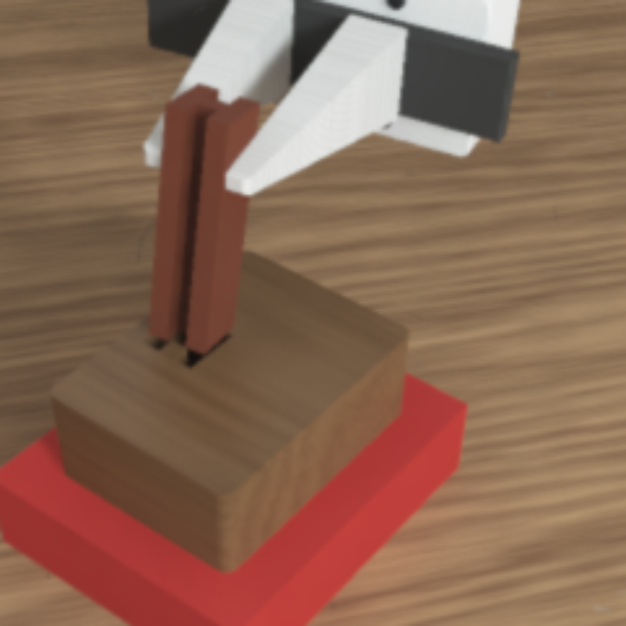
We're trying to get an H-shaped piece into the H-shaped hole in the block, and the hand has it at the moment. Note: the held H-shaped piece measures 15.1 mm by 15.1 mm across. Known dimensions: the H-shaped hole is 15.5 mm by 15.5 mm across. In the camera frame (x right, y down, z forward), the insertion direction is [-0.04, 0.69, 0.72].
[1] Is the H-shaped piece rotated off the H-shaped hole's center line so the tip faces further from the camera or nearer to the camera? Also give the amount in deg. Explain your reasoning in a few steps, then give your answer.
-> Tip at (191, 329)
50 mm back along its center line: (210, 135)
If it were straight, that would be at (181, 148)
The difference has a component of 14.8 px further from the camera
At about 2.53 px/mm, that's 14.8 / 2.53 = 5.8 mm
Its top leans asin(5.8 / 50) = 7° that way, so its tip points nearer to the camera
Final answer: Nearer, 7°
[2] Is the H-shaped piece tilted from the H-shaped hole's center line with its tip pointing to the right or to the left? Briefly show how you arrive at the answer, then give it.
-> Tip at (191, 329)
50 mm back along its center line: (210, 135)
If it were straight, that would be at (181, 148)
The difference has a component of 29.6 px to the right
At about 4.67 px/mm, that's 29.6 / 4.67 = 6.3 mm
Its top leans asin(6.3 / 50) = 7° that way, so its tip points to the left
Final answer: Left
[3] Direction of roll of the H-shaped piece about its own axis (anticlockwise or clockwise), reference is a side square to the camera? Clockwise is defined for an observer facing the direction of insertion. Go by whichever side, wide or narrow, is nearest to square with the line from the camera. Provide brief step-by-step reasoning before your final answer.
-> Across its tip, its midline runs from (164, 319) to (219, 340)
Square to the camera, that would run from (160, 326) to (223, 333)
So it's rolled about 25° clockwise
Final answer: Clockwise
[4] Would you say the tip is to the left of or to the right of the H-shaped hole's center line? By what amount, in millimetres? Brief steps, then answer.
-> Tip at (191, 329), H-shaped hole at (187, 338)
Gap along the axis ≈ 3.3 mm
Pushed straight in, it lands at (192, 340)
Its miss has a component of 4.9 px to the right
Scale that way ≈ 4.14 px/mm
Offset = 4.9 / 4.14 = 1.2 mm
Final answer: Right, 1.2 mm
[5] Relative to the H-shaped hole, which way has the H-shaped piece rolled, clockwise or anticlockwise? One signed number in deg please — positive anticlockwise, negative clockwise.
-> 12
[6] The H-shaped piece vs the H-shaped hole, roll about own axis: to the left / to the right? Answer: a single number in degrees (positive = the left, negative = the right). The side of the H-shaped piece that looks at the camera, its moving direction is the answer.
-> -12
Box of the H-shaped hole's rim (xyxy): [141, 313, 232, 365]
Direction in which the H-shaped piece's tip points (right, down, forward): [-0.15, 0.77, 0.62]
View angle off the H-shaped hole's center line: 50°
